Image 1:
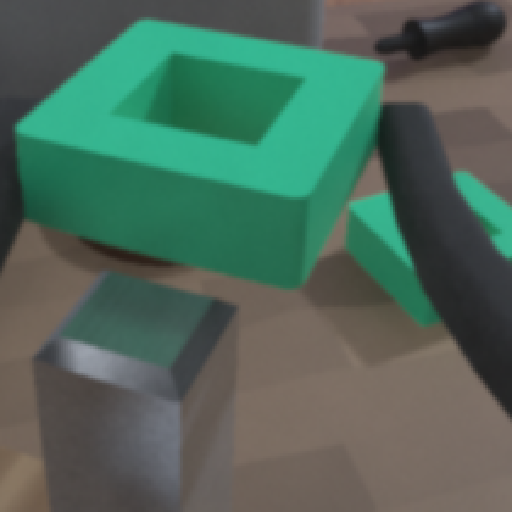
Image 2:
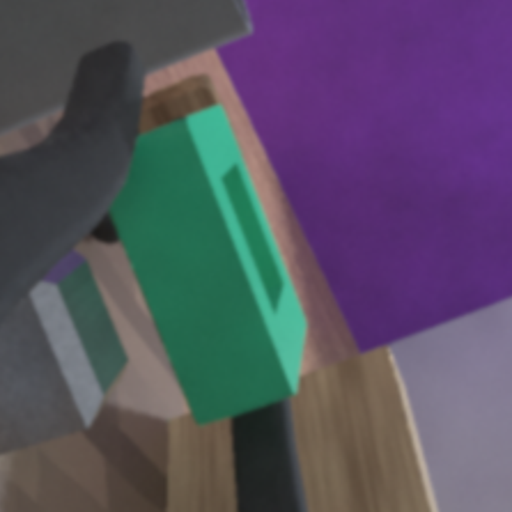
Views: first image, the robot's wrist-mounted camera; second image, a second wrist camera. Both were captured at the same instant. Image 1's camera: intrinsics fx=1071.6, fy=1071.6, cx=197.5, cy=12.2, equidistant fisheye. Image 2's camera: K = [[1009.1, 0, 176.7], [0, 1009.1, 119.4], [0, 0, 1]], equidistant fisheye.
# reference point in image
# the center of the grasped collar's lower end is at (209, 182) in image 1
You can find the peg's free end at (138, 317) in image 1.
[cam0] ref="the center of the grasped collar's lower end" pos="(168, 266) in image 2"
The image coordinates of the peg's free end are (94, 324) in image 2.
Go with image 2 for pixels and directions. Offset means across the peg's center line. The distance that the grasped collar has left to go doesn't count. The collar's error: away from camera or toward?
Away from the camera.
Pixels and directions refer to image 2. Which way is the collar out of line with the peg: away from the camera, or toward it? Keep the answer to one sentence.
It is out of line away from the camera.
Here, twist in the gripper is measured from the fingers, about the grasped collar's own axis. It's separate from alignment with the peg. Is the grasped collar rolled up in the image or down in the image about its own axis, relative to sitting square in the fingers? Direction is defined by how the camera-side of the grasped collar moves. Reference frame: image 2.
Up
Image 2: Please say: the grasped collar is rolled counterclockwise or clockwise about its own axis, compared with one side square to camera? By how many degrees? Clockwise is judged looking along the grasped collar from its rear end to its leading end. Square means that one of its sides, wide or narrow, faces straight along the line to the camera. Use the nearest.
8 deg counterclockwise
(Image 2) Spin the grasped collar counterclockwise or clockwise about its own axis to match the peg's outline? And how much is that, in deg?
1 deg counterclockwise
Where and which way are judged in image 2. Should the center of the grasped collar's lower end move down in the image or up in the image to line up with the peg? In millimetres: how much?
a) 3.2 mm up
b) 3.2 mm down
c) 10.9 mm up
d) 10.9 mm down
b
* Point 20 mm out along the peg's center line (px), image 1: (133, 140)
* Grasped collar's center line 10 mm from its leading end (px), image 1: (210, 101)
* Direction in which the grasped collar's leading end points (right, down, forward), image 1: [-0.01, 0.92, 0.40]
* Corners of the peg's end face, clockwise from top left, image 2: (56, 284), (87, 259), (129, 359), (103, 396)
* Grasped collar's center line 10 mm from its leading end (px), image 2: (249, 236)
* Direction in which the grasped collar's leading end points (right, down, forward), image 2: [-0.92, 0.36, 0.17]
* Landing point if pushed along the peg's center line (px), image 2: (133, 279)
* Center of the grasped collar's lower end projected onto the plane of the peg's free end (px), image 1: (208, 214)
